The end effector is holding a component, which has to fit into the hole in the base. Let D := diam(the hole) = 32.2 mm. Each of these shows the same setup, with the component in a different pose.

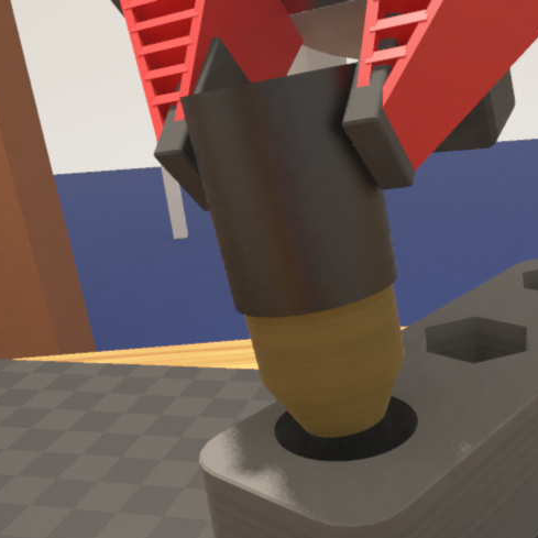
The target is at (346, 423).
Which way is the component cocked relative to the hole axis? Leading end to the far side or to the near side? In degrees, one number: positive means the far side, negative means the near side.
-4
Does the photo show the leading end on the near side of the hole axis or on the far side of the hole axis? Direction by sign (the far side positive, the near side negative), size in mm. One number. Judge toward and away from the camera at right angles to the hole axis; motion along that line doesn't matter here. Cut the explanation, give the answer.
0
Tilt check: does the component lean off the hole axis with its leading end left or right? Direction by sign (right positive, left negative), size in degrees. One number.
7
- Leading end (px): (344, 417)

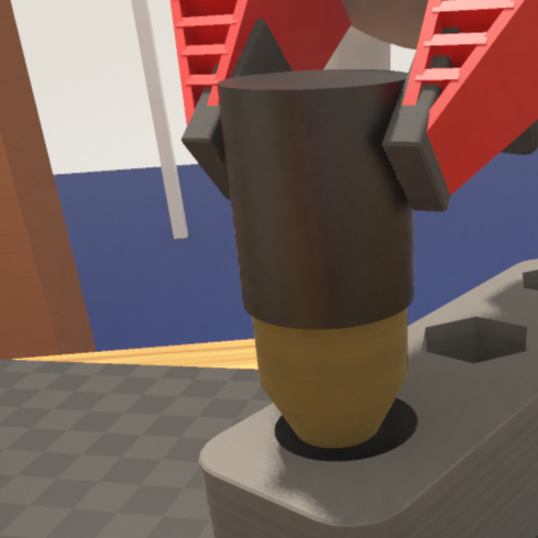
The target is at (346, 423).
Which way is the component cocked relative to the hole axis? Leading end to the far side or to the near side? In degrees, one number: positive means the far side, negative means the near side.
1
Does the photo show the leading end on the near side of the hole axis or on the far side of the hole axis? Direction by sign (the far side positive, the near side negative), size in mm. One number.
-3
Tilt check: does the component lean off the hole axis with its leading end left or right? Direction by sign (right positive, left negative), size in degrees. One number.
-1
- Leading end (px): (337, 425)

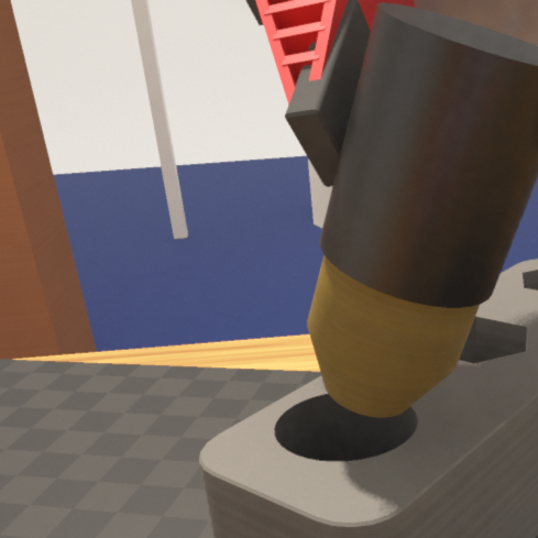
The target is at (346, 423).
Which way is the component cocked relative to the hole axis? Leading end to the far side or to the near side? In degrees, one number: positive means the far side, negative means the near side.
7
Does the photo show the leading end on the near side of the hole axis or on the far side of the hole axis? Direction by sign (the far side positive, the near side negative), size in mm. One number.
-6
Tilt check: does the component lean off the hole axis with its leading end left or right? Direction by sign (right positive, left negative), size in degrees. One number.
-18
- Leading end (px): (366, 391)

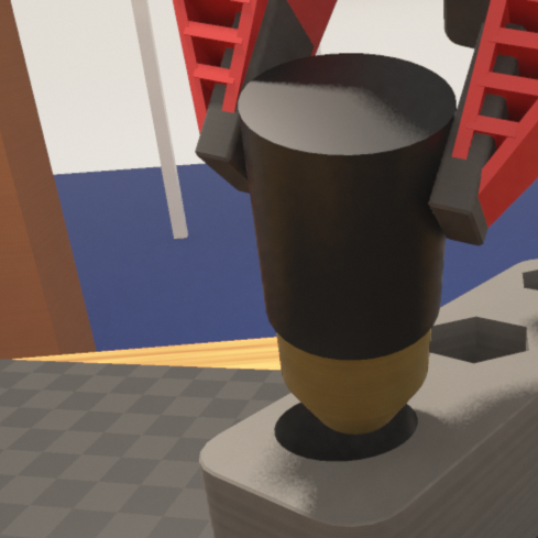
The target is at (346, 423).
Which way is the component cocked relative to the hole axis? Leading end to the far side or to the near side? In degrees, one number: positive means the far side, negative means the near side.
20
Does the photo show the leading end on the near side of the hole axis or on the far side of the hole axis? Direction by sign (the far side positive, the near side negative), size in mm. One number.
3
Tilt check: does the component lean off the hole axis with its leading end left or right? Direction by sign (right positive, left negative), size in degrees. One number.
-2
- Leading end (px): (355, 403)

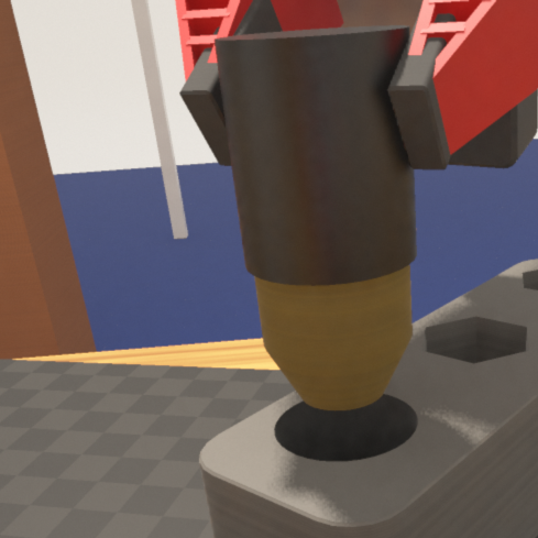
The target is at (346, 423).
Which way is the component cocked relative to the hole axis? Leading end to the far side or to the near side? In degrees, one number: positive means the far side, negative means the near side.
0
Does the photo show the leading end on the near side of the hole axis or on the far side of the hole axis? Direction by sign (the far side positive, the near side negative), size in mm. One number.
0
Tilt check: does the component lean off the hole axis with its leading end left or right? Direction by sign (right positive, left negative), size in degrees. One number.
0
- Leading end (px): (342, 390)

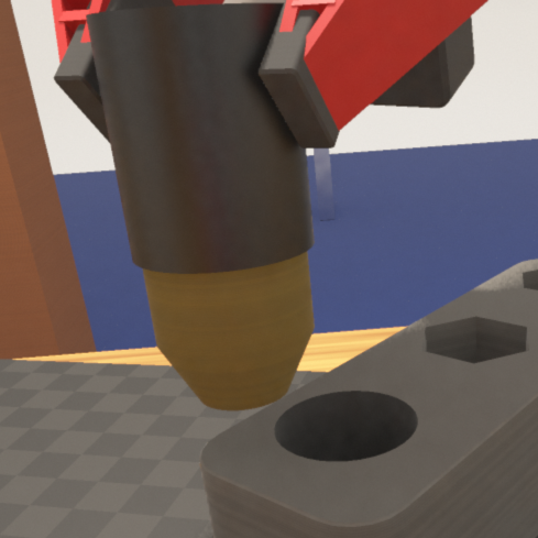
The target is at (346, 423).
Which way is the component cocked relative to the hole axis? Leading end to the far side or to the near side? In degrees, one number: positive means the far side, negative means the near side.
-2
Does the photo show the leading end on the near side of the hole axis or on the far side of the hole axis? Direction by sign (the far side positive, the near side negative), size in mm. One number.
-5
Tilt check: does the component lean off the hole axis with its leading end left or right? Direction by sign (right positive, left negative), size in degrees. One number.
-1
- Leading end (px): (244, 391)

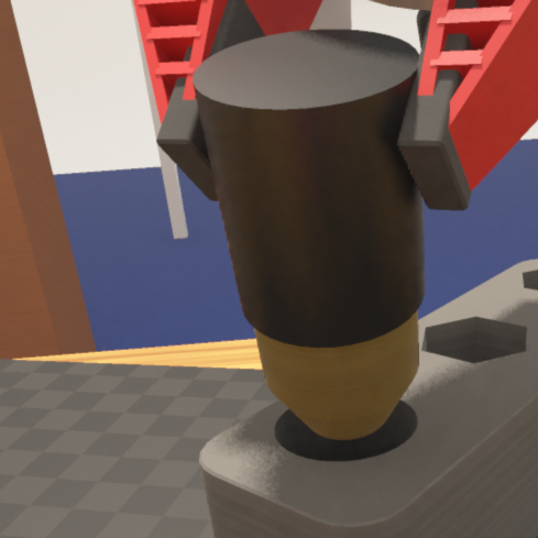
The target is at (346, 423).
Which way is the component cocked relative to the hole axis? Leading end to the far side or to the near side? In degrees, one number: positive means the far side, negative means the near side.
14
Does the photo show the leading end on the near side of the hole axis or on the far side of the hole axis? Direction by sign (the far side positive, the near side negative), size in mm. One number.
-6
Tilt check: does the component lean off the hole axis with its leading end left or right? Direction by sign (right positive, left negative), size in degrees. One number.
1
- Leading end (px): (346, 409)

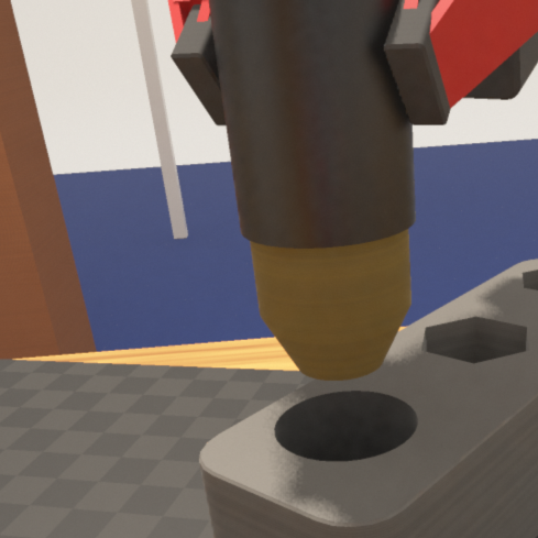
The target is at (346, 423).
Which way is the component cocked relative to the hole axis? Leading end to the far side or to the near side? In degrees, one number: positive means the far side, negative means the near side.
0
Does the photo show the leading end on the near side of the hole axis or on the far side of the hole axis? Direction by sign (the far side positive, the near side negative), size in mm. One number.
0
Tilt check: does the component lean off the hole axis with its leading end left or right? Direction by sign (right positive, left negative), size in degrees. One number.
0
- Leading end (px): (340, 361)
